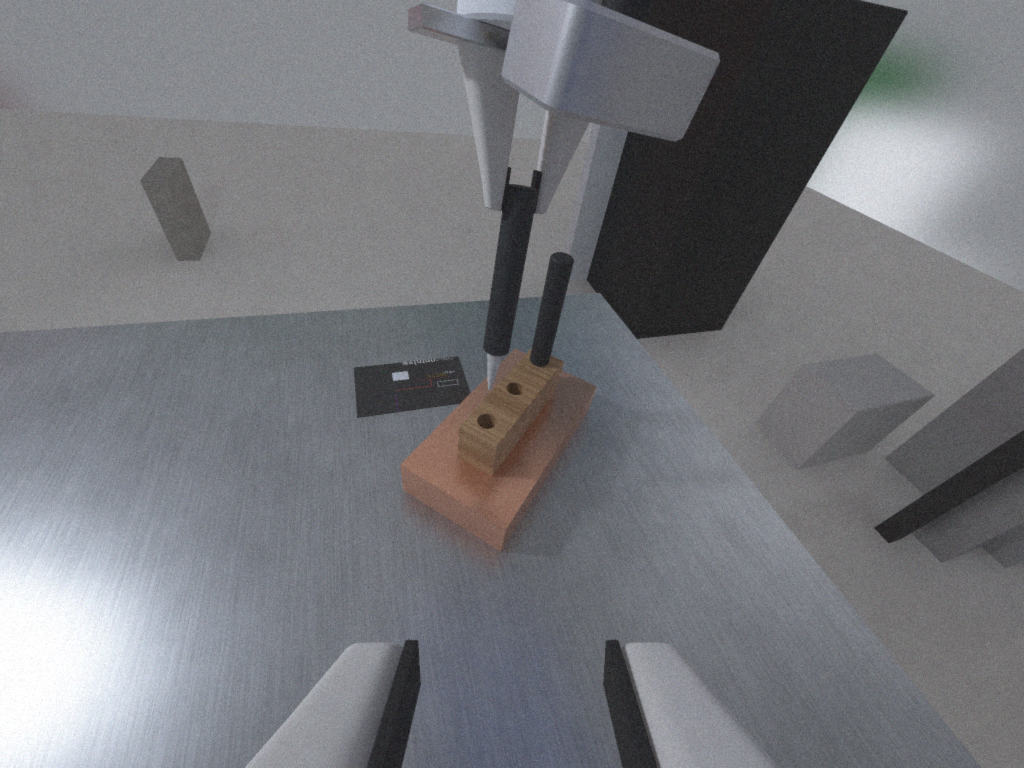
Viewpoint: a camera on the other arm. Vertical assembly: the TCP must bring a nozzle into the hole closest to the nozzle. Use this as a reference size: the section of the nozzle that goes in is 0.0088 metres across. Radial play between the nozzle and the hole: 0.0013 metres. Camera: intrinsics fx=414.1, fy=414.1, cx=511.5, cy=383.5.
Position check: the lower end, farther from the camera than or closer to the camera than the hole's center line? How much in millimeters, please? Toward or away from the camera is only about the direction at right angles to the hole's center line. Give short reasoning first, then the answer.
Lower end at [489, 389], hole at [487, 421]
Gap along the axis ≈ 24.3 mm
Pushed straight in, it lands at [485, 418]
Its miss has a component of 2.0 px farther from the camera
Scale that way ≈ 1.32 px/mm
Offset = 2.0 / 1.32 = 1.5 mm
Final answer: 1.5 mm farther
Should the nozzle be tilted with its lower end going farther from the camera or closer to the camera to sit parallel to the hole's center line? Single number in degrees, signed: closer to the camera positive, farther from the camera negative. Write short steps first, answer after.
If it were straight, the nozzle would be seen about 45° from end-on
It's seen about 58° from end-on
Its back end leans 58 - 45 = 13° farther from the camera, so its lower end points closer to the camera
Final answer: -13
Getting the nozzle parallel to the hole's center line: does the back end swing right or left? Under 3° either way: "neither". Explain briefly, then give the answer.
Lower end at [489, 389]
50 mm back along its center line: [503, 301]
If it were straight, that would be at [499, 311]
The difference has a component of 3.4 px right
At about 2.16 px/mm, that's 3.4 / 2.16 = 1.6 mm
Its back end leans asin(1.6 / 50) = 2° that way, so its lower end points left
Final answer: neither
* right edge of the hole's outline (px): [496, 422]
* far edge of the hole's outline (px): [487, 413]
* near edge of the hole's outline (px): [486, 428]
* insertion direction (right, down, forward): [-0.12, 0.71, 0.69]
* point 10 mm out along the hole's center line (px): [488, 409]
